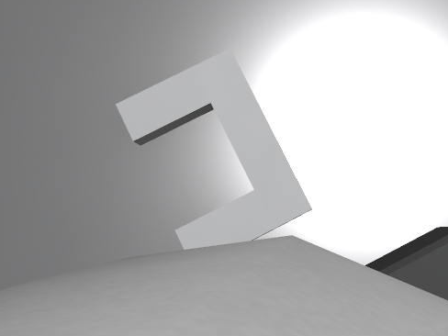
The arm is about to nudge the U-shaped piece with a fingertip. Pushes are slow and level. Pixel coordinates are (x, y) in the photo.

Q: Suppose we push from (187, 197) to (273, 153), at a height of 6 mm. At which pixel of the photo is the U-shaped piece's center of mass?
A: (224, 152)

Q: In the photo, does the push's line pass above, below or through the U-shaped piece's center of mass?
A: Below it

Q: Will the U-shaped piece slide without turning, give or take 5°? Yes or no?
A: No
